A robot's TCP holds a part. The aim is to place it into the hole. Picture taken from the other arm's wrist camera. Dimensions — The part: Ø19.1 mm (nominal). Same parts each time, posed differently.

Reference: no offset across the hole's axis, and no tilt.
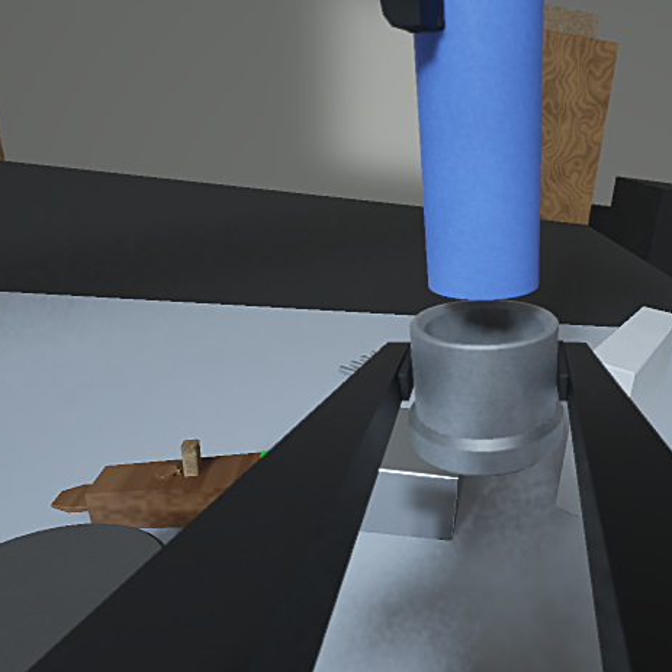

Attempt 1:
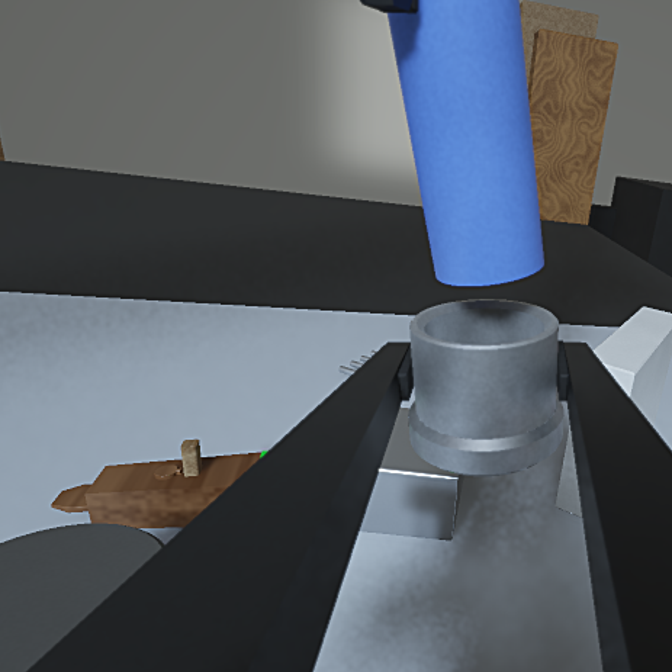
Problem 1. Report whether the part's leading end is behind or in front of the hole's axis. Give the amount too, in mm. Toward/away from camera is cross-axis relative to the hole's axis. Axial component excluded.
1.6 mm behind
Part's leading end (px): [490, 268]
